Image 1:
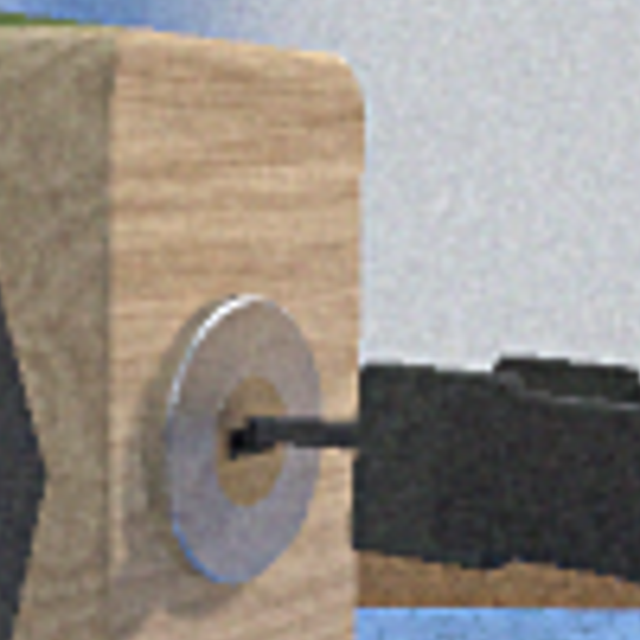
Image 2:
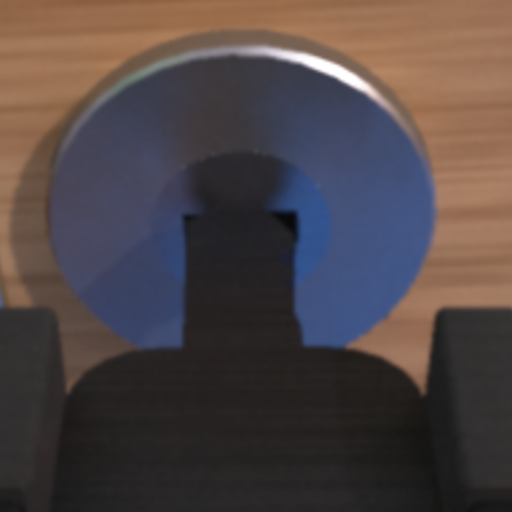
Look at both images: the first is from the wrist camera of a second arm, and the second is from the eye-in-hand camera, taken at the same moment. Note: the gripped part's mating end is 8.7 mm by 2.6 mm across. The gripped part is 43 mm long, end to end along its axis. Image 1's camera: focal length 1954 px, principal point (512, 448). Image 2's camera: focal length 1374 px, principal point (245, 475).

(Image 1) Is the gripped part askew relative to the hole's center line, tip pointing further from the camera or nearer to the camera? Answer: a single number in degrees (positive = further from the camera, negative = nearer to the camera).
-0.2
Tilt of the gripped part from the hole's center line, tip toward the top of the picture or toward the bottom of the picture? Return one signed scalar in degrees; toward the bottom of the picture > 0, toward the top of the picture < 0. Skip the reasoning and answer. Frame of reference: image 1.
1.5
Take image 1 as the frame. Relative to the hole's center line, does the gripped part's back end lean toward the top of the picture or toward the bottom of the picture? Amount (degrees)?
up, 1.5°
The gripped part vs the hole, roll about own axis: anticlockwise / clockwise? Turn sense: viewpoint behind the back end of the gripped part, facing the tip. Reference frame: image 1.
clockwise
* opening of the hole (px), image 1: (251, 441)
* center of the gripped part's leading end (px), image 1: (253, 427)
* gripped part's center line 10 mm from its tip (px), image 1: (331, 432)
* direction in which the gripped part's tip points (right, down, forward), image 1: [-0.90, -0.06, 0.42]
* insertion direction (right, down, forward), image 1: [-0.90, -0.09, 0.43]
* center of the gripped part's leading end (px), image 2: (241, 214)
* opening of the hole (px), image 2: (241, 228)
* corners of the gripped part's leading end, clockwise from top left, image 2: (225, 200), (257, 200), (257, 227), (225, 227)
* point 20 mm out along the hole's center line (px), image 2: (242, 394)
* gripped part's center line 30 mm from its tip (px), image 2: (245, 473)
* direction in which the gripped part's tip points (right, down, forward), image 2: [-0.01, -0.70, 0.72]
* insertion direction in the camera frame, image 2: [-0.01, -0.72, 0.70]
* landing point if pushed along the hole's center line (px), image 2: (241, 212)
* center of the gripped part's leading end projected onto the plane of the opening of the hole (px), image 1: (251, 427)
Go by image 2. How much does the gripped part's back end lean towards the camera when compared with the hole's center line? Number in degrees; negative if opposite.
1.4
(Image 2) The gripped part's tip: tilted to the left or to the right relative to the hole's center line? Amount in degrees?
left, 0.4°
